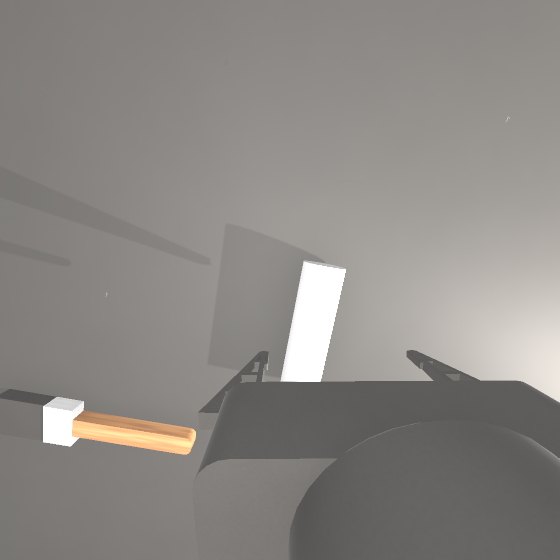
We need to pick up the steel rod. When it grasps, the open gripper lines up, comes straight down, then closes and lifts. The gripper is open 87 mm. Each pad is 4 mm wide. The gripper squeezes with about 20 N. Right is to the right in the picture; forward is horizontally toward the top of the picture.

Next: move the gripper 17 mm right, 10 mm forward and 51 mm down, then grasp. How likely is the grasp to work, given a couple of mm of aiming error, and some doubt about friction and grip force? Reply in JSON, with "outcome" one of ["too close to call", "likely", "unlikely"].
{"outcome": "too close to call"}

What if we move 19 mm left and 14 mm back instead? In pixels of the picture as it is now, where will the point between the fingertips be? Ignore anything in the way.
(307, 374)

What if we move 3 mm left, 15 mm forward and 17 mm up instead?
(340, 344)

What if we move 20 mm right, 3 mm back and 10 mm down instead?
(363, 350)

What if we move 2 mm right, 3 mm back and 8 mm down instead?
(337, 351)

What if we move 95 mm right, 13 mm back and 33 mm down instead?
(446, 349)
